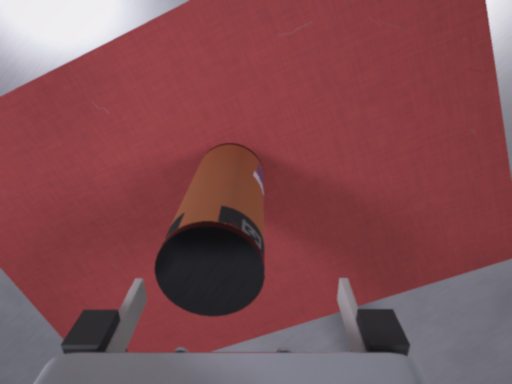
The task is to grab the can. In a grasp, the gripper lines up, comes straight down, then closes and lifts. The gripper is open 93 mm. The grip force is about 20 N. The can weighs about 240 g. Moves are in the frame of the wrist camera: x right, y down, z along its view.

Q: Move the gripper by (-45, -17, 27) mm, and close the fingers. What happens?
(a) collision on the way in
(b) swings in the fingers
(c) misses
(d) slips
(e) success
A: a

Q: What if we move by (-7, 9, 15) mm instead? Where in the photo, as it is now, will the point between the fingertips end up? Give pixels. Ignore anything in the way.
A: (229, 296)

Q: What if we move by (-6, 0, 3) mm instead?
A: (228, 286)
